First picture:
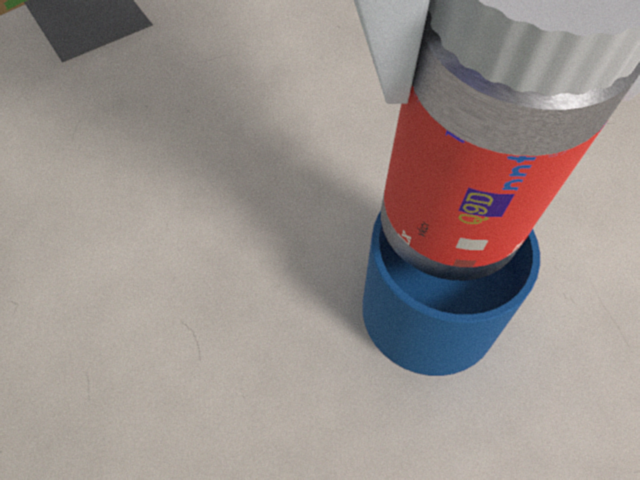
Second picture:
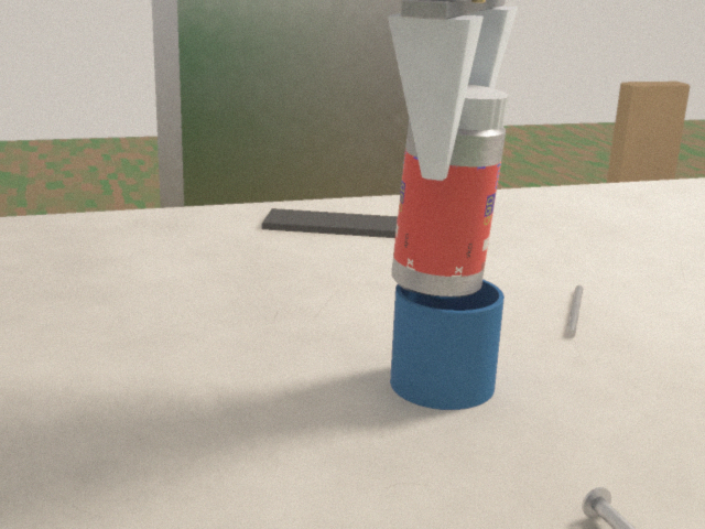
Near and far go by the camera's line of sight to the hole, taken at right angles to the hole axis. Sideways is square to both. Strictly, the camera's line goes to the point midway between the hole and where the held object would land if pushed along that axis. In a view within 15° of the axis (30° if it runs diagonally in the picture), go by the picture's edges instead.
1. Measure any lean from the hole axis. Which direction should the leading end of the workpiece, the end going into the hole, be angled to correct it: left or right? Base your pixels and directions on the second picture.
right
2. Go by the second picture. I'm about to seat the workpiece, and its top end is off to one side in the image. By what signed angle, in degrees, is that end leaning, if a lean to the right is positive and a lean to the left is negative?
3°
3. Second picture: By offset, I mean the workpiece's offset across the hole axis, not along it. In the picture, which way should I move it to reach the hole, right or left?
right
